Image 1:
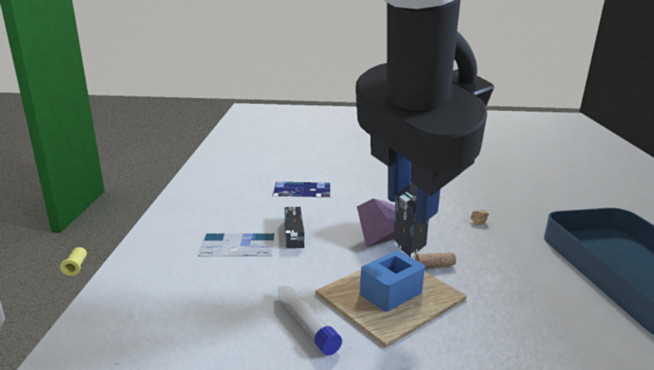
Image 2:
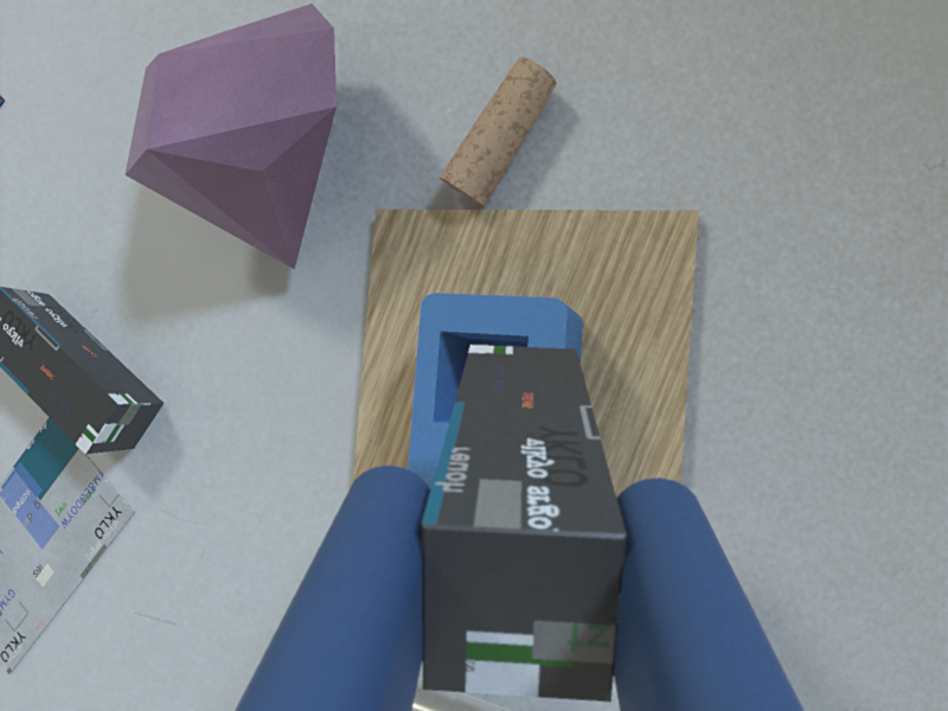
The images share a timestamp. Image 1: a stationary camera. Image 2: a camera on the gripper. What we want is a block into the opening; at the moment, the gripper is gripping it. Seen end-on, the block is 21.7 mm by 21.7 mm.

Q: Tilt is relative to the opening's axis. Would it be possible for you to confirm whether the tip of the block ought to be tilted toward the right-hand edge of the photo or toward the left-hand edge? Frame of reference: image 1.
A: It ought to be tilted toward the left-hand edge.
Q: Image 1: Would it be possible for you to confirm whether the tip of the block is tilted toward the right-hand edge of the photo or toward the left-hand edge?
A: It is tilted toward the right-hand edge.
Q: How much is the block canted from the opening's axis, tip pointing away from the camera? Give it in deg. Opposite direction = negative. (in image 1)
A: 23
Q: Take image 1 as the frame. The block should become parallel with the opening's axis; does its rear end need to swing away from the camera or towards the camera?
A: Away
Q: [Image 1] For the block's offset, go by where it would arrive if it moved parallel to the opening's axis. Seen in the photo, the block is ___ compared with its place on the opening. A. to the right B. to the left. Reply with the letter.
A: A
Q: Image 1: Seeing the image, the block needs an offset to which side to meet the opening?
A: The left
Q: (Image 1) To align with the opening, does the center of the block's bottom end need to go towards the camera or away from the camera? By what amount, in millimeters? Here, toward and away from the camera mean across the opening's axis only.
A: Away, 14 mm
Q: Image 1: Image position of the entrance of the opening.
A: (395, 264)
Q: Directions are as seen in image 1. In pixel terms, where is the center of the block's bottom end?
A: (410, 244)
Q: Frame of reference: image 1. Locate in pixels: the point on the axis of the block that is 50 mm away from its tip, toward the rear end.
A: (412, 210)
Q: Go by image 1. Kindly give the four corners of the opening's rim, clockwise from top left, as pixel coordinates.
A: (378, 263), (395, 255), (412, 265), (396, 274)
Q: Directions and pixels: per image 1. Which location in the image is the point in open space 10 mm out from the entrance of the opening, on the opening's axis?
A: (396, 256)
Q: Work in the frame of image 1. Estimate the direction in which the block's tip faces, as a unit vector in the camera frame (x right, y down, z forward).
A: [0.09, 0.70, 0.71]
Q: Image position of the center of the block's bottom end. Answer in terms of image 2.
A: (521, 395)
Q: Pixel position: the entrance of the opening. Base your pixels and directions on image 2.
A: (480, 379)
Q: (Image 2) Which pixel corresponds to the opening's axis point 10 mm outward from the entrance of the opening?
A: (469, 378)
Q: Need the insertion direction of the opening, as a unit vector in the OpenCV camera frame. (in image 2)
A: [0.28, 0.06, 0.96]
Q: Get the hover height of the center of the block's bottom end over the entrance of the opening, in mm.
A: 33 mm
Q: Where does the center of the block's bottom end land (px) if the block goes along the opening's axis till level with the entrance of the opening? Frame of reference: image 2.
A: (548, 395)
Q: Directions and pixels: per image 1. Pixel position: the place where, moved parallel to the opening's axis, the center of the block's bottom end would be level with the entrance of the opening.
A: (407, 273)
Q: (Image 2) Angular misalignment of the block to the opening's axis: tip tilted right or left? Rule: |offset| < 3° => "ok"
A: Left
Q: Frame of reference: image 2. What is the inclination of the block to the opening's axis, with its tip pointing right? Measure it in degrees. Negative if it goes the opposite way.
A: -12
